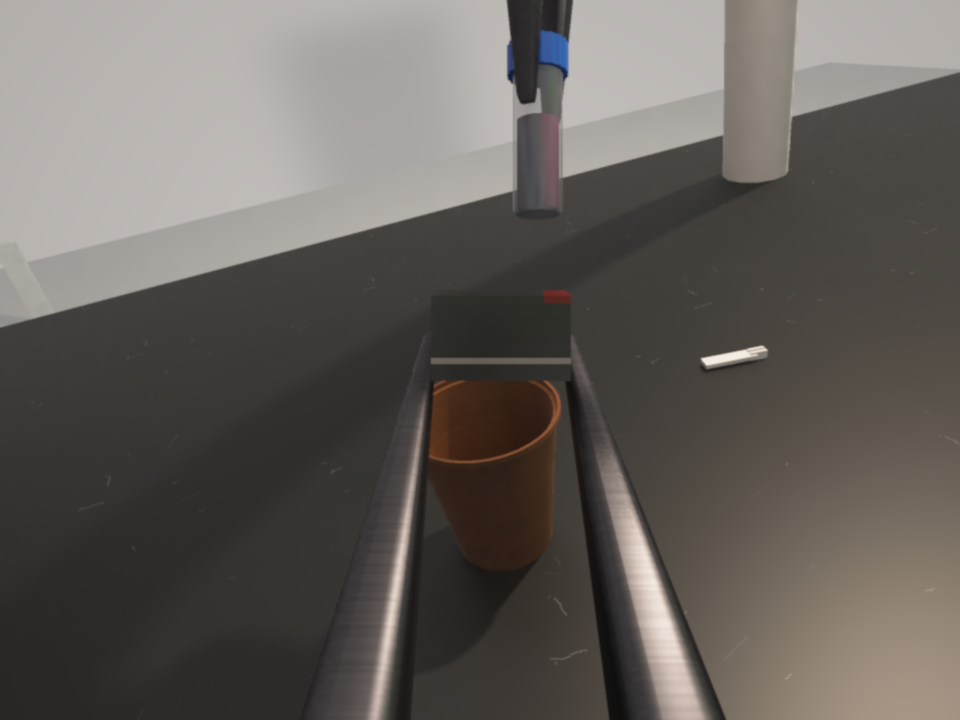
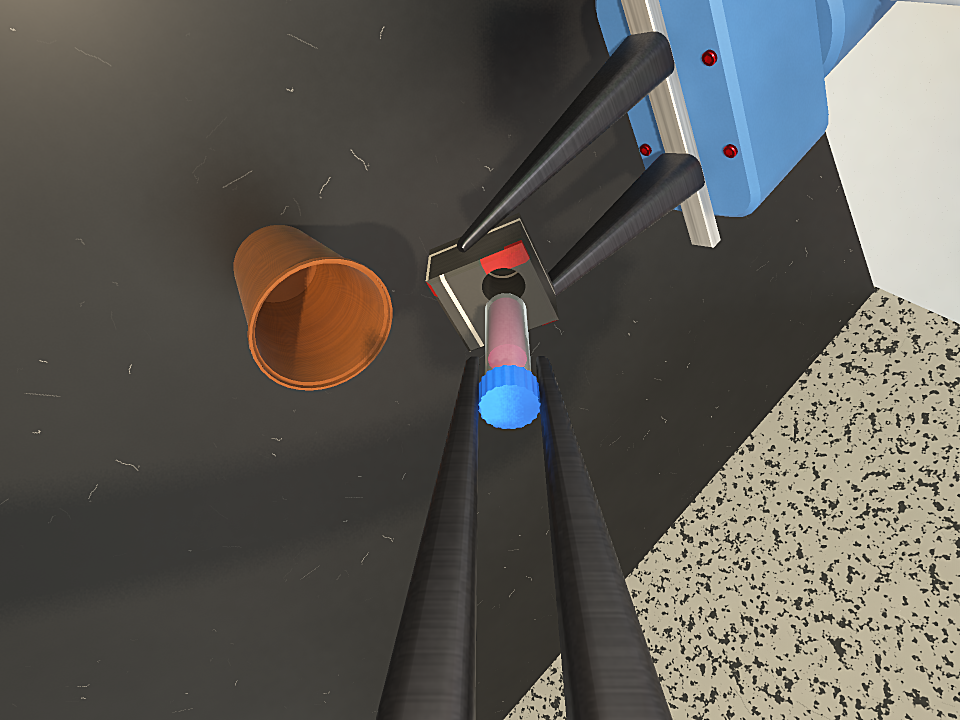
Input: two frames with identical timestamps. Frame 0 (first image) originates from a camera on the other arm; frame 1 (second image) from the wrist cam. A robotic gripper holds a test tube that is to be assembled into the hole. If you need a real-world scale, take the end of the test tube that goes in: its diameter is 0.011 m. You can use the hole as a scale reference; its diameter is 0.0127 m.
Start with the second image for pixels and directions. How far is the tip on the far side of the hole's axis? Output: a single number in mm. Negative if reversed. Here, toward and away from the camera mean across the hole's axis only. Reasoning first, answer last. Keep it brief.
The second image: tip at (505, 308), hole at (503, 286)
The first image: tip at (537, 214), hole at (518, 294)
Let g be the gap along the axis, d the offset away from the second image's camera, and s the offset to the right in the second image
s ≈ 0.3 mm
In the second image it looks 5.8 mm out along the axis: 0.55 g + 0.83 d = 5.8
In the first image it looks 17.8 mm out along the axis: 0.99 g - 0.03 d + 0.1 s = 17.8
Solving: g = 17.8 mm, d = -4.8 mm
Final answer: -4.8
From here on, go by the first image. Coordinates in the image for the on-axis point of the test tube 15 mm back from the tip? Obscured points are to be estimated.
(537, 147)
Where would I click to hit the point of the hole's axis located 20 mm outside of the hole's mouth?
(518, 206)
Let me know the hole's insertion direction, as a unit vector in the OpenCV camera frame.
[0.00, 1.00, -0.01]
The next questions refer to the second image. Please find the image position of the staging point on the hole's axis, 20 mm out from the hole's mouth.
(505, 328)
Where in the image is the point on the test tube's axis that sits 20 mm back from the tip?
(507, 356)
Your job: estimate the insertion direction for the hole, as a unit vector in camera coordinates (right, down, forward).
[0.01, -0.64, 0.77]
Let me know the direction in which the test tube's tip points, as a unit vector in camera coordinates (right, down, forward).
[0.01, -0.64, 0.77]
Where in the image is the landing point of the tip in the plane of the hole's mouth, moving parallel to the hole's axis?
(504, 272)
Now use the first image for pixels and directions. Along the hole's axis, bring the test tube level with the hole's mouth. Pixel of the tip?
(537, 293)
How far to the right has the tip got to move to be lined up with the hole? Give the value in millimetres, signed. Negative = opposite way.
-4.4
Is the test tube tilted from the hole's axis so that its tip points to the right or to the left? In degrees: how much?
0°
